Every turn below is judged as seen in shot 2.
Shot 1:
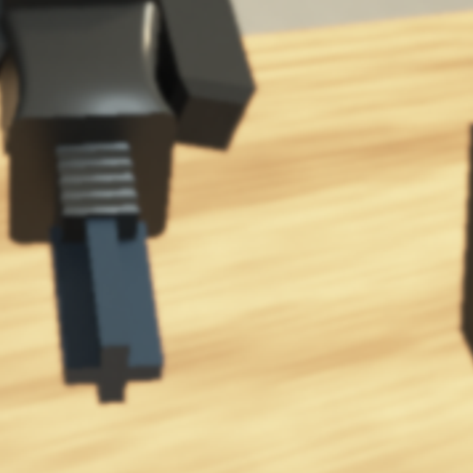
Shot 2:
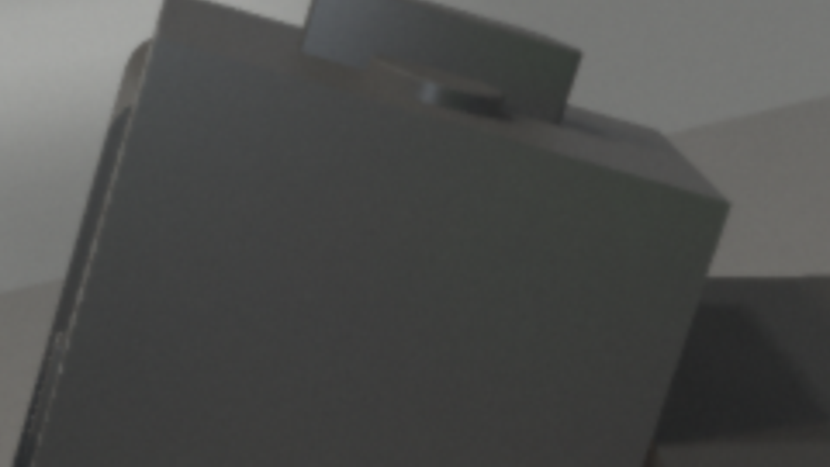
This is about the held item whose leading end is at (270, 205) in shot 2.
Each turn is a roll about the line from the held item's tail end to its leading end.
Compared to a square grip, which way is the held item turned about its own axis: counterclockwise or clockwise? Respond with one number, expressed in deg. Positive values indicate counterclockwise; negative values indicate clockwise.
-16.5
